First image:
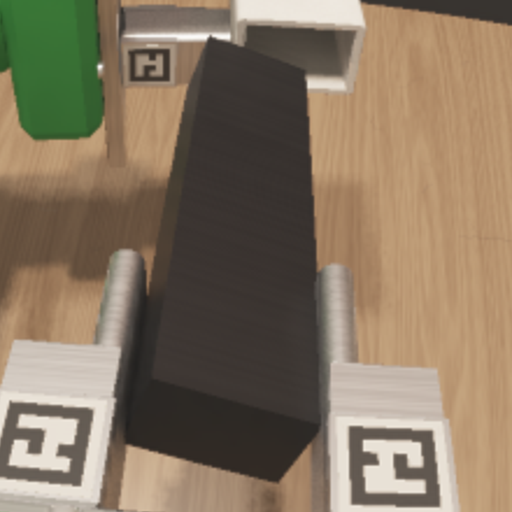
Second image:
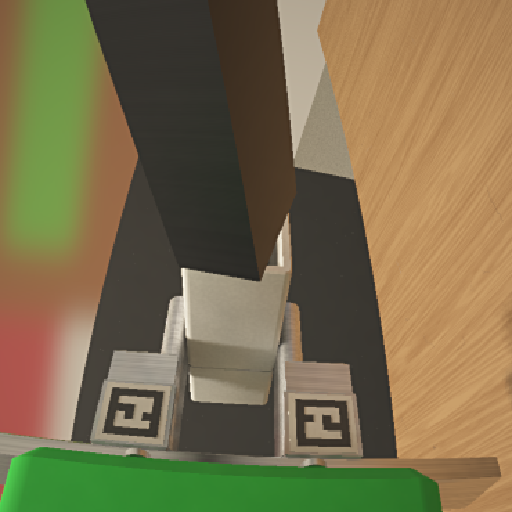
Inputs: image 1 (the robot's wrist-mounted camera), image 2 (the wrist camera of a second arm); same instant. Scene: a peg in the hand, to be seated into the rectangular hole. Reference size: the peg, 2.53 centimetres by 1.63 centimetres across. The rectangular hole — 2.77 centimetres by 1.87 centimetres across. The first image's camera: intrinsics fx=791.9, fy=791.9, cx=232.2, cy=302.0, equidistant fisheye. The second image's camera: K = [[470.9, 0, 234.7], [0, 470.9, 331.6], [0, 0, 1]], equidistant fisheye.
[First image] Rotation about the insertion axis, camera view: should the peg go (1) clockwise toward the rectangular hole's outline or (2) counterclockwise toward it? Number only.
2

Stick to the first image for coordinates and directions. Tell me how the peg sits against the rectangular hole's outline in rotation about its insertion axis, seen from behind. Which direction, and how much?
Clockwise, 17.5 degrees
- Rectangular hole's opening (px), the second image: (239, 221)
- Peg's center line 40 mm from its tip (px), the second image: (201, 38)

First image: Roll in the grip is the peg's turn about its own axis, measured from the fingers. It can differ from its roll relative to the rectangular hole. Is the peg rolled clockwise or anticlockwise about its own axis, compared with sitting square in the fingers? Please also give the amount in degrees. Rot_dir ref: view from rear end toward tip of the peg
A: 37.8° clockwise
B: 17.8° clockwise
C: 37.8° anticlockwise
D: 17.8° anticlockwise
B
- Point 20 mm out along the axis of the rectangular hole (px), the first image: (303, 108)
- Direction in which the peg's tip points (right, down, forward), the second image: [0.15, 0.55, 0.82]
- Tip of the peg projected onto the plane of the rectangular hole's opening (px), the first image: (244, 56)
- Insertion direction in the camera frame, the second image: [-0.04, 0.61, 0.79]
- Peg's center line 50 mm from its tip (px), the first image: (237, 197)
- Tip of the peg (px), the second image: (240, 227)

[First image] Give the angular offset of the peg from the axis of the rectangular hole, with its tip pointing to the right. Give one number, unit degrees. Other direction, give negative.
2.5

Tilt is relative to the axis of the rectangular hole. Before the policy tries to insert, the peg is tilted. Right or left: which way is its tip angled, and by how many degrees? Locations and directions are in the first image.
Right, 2.5 degrees
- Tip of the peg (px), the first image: (245, 79)
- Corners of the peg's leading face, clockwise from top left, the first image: (208, 34), (305, 70), (280, 122), (186, 89)

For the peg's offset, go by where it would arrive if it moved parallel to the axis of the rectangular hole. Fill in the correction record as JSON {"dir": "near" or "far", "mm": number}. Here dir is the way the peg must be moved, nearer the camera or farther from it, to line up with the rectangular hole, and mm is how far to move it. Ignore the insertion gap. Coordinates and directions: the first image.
{"dir": "far", "mm": 2}

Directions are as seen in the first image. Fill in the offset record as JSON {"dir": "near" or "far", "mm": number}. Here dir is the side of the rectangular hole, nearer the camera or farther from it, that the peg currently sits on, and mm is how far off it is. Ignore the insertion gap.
{"dir": "near", "mm": 2}
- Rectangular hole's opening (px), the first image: (297, 58)
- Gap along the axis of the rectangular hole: 9 mm

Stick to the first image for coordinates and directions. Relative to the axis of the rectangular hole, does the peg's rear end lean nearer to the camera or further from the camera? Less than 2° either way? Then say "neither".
Nearer

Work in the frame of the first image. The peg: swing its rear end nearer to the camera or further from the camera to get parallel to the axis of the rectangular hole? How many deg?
Further, 11.3°
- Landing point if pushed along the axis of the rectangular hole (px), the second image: (238, 261)
